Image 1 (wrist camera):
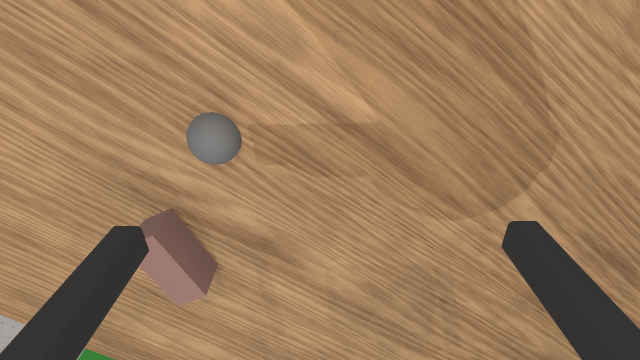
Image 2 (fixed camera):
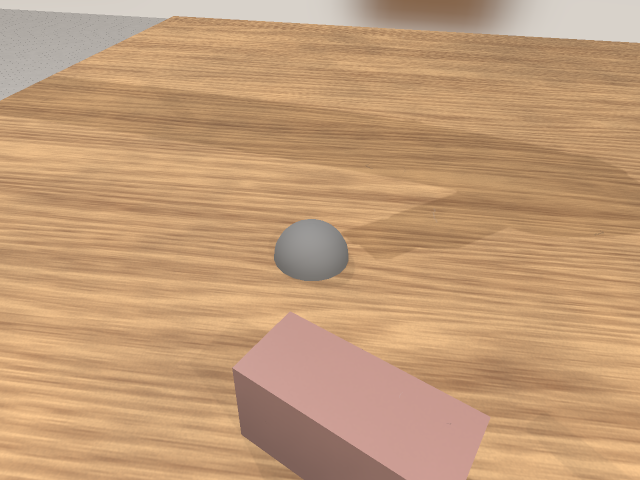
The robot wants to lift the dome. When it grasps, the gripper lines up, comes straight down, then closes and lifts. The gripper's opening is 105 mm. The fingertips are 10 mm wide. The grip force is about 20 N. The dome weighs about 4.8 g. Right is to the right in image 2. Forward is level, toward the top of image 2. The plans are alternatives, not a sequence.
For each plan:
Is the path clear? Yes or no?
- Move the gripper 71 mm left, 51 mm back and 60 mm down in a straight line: Yes
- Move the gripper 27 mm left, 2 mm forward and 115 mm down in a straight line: No
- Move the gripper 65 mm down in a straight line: Yes
